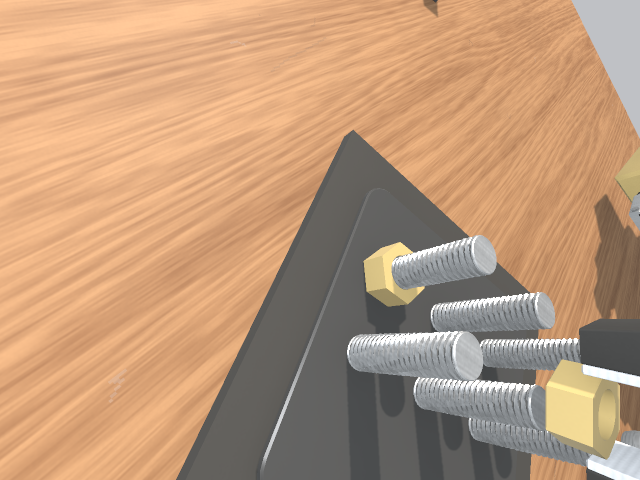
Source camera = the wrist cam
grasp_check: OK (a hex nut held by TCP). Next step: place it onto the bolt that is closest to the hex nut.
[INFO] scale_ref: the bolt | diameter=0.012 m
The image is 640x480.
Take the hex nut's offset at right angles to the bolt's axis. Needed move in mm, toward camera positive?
3 mm
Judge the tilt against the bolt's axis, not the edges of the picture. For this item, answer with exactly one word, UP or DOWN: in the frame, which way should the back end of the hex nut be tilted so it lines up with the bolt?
UP
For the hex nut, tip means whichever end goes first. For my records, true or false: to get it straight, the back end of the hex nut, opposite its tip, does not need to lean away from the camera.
True
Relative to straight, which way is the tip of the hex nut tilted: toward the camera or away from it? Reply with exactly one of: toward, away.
toward
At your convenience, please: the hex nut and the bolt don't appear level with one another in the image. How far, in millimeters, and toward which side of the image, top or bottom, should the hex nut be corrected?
Toward the bottom, 3 mm
